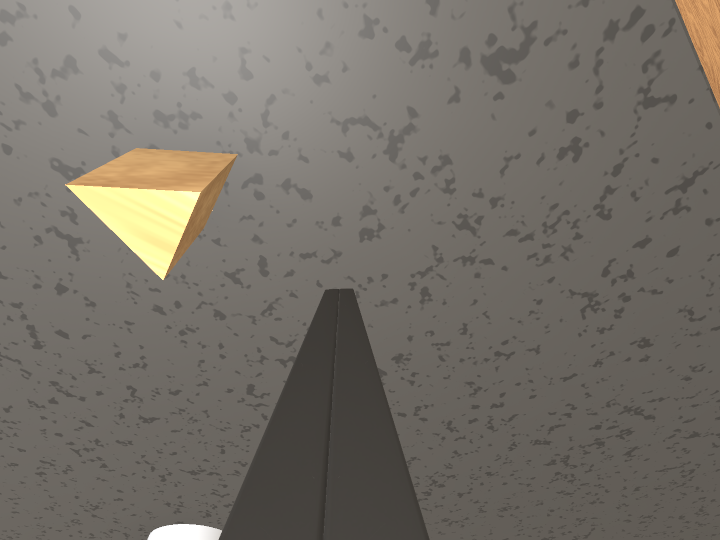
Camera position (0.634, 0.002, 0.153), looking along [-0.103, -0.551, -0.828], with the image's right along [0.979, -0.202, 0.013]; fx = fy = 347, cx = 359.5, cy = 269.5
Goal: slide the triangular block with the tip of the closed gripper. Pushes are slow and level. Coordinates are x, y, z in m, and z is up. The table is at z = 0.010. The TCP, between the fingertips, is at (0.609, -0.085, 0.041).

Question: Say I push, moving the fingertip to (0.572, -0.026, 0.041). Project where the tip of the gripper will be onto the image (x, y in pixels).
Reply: (188, 180)

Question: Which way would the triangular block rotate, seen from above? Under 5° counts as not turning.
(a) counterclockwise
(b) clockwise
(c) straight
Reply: a

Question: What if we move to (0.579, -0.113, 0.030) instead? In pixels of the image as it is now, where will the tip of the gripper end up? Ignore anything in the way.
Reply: (296, 337)

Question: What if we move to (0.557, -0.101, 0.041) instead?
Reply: (236, 344)

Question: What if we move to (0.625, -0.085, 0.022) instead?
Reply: (377, 265)
